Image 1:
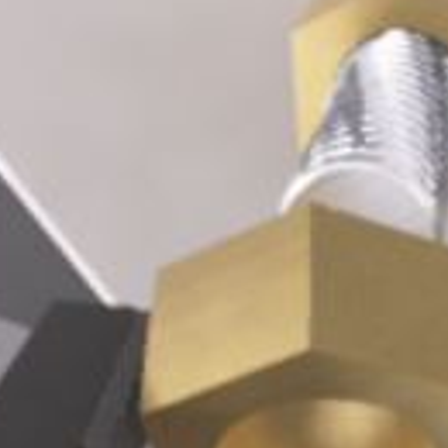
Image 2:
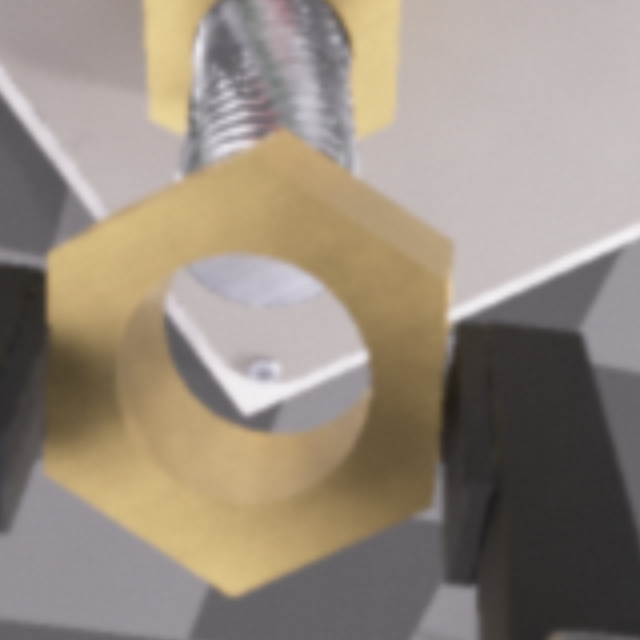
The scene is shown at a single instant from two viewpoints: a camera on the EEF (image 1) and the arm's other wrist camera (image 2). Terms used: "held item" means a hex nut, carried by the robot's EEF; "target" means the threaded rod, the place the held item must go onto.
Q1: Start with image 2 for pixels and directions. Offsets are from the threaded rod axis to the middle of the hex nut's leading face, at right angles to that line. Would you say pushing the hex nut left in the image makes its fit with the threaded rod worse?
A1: No
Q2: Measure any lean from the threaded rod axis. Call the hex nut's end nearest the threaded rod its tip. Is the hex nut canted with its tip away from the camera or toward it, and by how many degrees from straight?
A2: Tip away from the camera, 21°
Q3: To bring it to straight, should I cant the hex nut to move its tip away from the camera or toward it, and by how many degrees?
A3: Tip toward the camera, 21°
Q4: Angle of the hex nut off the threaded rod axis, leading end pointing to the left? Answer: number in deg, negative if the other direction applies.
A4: -9
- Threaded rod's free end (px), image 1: (358, 237)
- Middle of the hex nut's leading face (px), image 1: (325, 314)
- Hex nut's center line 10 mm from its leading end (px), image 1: (325, 395)
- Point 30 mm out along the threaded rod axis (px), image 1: (310, 392)
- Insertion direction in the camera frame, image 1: [0.10, -0.49, 0.87]
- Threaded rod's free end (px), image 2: (267, 233)
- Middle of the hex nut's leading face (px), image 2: (274, 326)
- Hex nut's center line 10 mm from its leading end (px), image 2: (256, 356)
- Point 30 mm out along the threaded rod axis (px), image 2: (260, 423)
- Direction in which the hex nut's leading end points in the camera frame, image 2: [0.09, -0.16, 0.98]
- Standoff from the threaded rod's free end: 16.4 mm
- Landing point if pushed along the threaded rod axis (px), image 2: (276, 232)
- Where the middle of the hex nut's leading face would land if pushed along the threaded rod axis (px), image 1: (350, 238)
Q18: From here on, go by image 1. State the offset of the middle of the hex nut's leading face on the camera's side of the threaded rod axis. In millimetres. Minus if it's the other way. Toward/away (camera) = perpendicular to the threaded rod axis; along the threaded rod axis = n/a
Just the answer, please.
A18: -0.4
